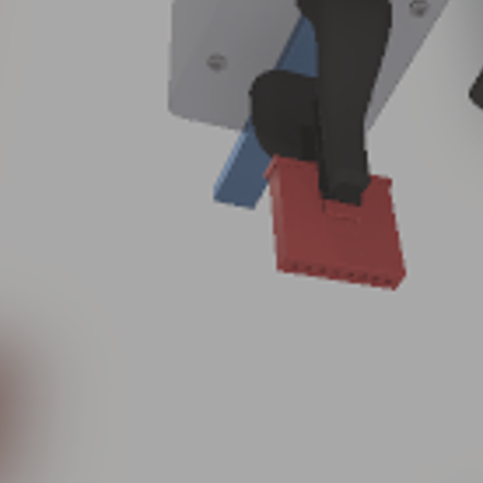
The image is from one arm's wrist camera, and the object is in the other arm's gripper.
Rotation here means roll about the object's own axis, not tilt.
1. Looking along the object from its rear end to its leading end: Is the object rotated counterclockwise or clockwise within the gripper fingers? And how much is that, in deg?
0°
